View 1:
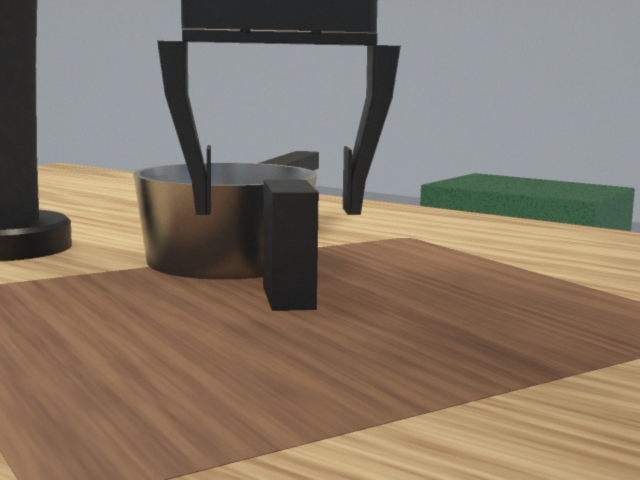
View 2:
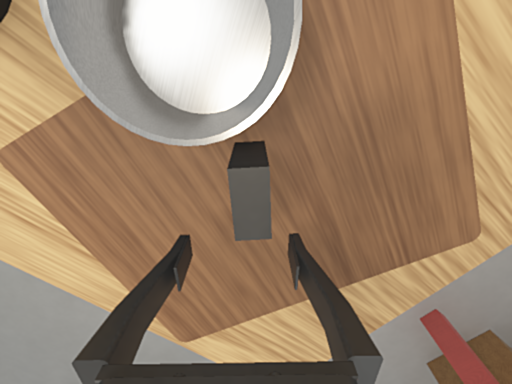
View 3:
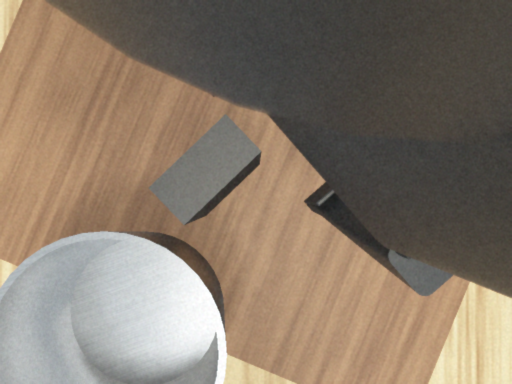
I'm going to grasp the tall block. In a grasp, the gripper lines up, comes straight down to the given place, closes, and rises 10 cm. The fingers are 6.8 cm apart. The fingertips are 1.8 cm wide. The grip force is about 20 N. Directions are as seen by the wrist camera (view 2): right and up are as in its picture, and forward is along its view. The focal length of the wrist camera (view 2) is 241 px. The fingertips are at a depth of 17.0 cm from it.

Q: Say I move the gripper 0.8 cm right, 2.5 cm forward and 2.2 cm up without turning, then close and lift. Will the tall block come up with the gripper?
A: Yes

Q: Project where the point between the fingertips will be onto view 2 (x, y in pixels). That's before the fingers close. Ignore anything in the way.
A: (251, 210)

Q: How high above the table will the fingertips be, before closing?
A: 2.3 cm

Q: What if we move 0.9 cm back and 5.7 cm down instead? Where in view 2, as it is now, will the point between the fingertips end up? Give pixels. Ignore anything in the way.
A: (239, 331)

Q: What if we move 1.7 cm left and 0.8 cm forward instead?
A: (217, 242)
